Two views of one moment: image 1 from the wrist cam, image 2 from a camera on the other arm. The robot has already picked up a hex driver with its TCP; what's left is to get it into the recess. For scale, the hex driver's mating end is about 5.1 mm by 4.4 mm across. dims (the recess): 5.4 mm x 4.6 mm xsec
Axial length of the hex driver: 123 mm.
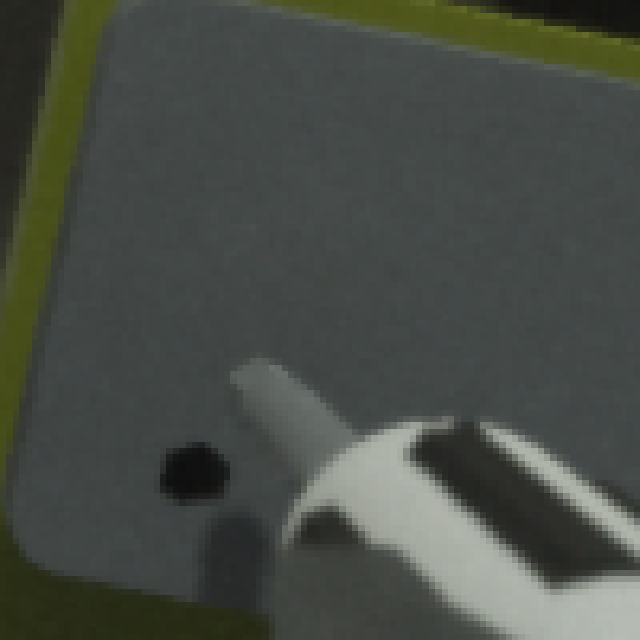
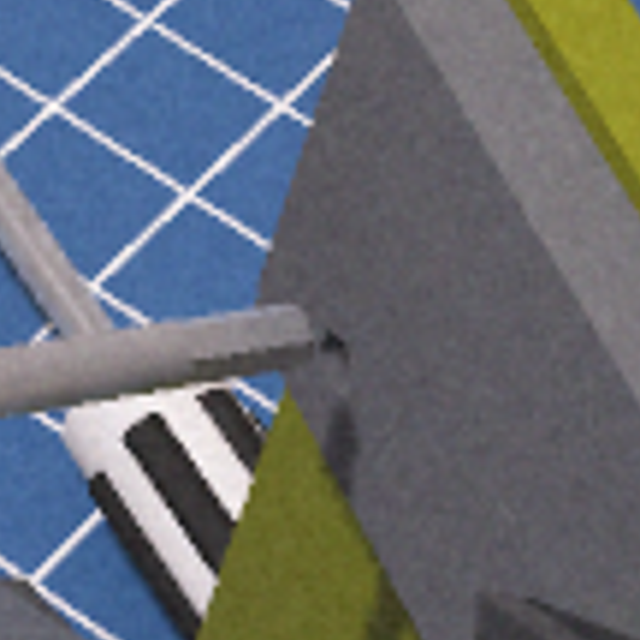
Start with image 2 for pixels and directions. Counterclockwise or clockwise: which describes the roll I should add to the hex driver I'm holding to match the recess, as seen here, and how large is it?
Clockwise, 10°.

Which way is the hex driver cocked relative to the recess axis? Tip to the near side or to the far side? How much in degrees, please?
Far side, 1°

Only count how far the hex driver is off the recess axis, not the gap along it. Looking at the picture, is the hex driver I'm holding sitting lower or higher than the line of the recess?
higher

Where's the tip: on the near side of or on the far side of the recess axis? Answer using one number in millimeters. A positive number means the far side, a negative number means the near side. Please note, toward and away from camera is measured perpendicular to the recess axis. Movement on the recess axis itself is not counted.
-7.3

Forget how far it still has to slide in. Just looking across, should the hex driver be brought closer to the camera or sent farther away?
farther away
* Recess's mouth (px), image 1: (194, 478)
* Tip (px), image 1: (258, 393)
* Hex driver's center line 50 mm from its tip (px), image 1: (372, 513)
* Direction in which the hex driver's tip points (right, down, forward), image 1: [0.03, -0.08, 1.00]
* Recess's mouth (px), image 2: (336, 363)
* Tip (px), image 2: (300, 334)
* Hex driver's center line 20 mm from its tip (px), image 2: (50, 374)
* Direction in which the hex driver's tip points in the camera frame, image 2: [0.97, -0.14, 0.21]
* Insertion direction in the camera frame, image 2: [0.97, -0.18, 0.19]
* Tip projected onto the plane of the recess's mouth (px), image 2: (370, 320)
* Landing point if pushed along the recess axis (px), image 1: (247, 378)

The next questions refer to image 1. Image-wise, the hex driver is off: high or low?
High
